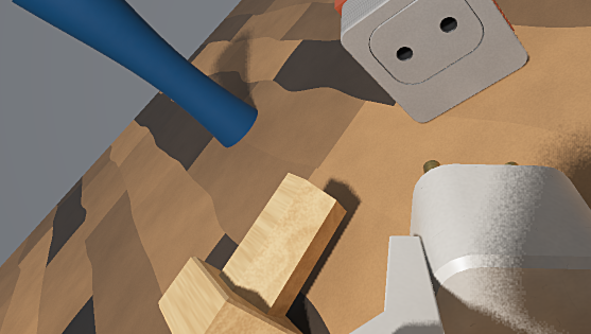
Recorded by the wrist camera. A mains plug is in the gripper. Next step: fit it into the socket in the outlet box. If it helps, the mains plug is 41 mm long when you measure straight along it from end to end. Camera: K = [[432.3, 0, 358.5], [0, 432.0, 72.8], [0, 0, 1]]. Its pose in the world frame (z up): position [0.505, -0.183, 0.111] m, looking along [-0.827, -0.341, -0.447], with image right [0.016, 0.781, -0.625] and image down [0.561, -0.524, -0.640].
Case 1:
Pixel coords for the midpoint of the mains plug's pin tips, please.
[470, 167]
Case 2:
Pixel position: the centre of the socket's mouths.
[426, 39]
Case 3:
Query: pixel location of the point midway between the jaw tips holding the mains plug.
[509, 287]
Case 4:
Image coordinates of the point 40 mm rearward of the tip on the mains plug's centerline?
[526, 318]
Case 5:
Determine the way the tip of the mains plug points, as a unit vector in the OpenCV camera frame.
[0.02, -0.40, 0.92]
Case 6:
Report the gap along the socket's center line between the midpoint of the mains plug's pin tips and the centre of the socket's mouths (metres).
0.0613 m
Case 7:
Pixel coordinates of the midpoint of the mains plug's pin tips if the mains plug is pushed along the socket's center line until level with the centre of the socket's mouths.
[431, 41]
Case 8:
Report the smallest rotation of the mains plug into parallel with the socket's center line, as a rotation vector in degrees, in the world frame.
[0, 10, -5]
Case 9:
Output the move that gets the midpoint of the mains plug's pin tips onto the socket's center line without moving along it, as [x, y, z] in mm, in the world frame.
[0.0, -1.2, 1.8]
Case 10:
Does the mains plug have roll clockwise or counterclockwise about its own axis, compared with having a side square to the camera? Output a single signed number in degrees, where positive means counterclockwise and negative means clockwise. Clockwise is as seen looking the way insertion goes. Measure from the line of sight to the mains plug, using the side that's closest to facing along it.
-23
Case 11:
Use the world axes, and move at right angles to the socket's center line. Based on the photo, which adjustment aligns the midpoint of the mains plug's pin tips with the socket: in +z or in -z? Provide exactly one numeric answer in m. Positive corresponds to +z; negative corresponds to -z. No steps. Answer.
0.0018
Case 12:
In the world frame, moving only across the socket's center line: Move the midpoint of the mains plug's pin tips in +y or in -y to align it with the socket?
-y
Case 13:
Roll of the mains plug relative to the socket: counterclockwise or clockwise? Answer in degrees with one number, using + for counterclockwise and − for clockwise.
-39
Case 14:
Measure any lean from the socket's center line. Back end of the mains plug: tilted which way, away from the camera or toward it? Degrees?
Toward the camera, 11°
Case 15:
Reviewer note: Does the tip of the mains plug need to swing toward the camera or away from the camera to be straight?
The tip needs to swing 11° toward the camera.
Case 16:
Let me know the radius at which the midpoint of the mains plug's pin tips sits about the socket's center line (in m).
0.0022 m
